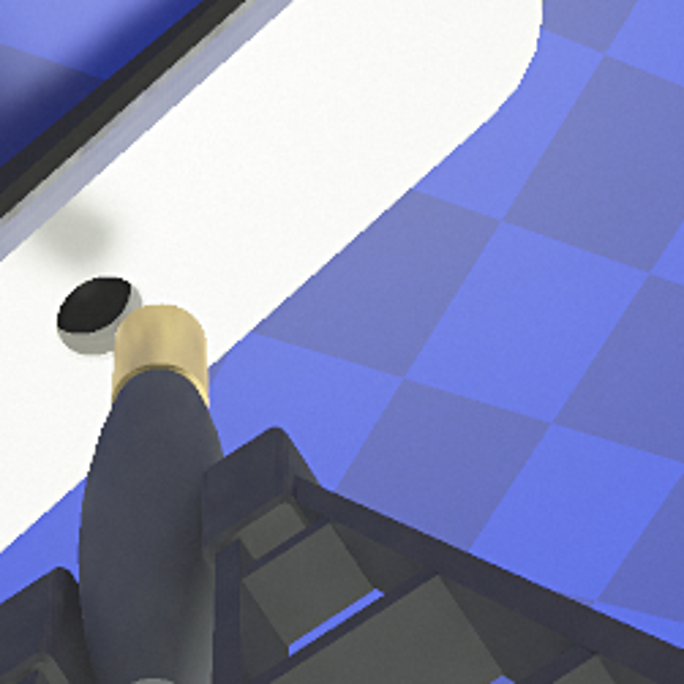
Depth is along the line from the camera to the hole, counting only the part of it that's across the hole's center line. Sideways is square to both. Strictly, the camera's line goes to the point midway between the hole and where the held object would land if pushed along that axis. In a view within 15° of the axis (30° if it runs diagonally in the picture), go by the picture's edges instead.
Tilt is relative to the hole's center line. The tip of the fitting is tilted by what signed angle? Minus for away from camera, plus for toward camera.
-13°

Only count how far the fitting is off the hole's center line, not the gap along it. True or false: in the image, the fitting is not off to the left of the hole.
True

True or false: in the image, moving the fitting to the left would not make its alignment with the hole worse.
True

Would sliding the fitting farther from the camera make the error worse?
No

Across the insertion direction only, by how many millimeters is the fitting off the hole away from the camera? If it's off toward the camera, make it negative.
-3.3 mm

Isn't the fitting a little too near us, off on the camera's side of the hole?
Yes

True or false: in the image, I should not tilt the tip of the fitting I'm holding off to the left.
False
